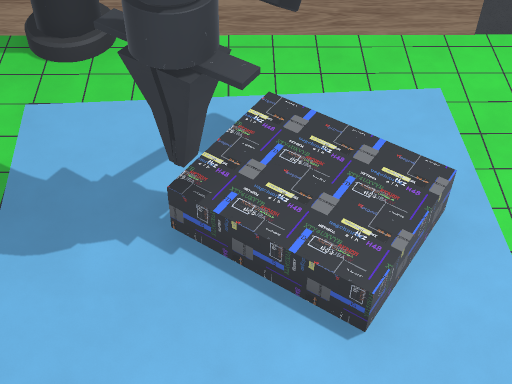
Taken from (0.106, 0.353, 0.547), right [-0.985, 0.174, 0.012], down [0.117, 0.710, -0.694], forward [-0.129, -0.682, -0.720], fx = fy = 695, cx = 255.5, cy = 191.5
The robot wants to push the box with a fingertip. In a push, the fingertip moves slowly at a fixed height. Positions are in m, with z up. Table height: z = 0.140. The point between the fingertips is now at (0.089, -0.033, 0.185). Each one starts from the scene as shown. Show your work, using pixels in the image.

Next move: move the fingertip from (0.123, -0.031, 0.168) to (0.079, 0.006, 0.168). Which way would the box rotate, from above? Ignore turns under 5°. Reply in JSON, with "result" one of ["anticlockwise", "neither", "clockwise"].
Center of mass: (312, 199)
Path: (141, 182) to (204, 211)
Looking along the push, its line passes 0.056 m right of the center of mass.
Pushing on the right turns it counterclockwise.
Answer: {"result": "anticlockwise"}

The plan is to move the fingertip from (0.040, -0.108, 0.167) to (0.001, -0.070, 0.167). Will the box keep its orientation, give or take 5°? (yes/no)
Center of mass: (312, 199)
Path: (233, 109) to (286, 133)
Looking along the push, its line passes 0.049 m left of the center of mass.
Pushing on the left turns it clockwise.
Answer: no

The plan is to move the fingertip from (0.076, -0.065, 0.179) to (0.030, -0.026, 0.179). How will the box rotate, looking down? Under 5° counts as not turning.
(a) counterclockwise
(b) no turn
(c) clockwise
Center of mass: (312, 199)
Path: (196, 135) to (262, 162)
The line of the push goes through the center of mass.
That leaves almost no lever to turn it.
Answer: b

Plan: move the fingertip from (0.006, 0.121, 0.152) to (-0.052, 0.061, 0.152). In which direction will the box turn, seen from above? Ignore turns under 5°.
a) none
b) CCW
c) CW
Center of mass: (312, 199)
Path: (337, 342) to (393, 258)
Looking along the push, its line passes 0.075 m right of the center of mass.
Pushing on the right turns it counterclockwise.
Answer: b

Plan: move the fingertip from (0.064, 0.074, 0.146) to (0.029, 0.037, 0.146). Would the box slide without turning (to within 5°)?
Center of mass: (312, 199)
Path: (238, 301) to (278, 253)
Looking along the push, its line passes 0.001 m right of the center of mass.
That leaves almost no lever to turn it.
Answer: Yes

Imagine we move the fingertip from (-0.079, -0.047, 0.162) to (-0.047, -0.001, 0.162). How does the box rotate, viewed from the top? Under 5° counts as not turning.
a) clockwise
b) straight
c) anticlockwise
Center of mass: (312, 199)
Path: (387, 146) to (365, 189)
Looking along the push, its line passes 0.034 m left of the center of mass.
Pushing on the left turns it clockwise.
Answer: a

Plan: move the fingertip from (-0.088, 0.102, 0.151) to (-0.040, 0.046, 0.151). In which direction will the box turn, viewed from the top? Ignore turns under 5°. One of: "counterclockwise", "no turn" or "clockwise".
Center of mass: (312, 199)
Path: (461, 299) to (372, 246)
The line of the push goes through the center of mass.
That leaves almost no lever to turn it.
Answer: no turn

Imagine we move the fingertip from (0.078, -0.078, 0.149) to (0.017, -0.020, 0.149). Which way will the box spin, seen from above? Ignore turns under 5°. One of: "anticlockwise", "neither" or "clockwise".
Center of mass: (312, 199)
Path: (194, 153) to (278, 194)
Looking along the push, its line passes 0.001 m left of the center of mass.
That leaves almost no lever to turn it.
Answer: neither
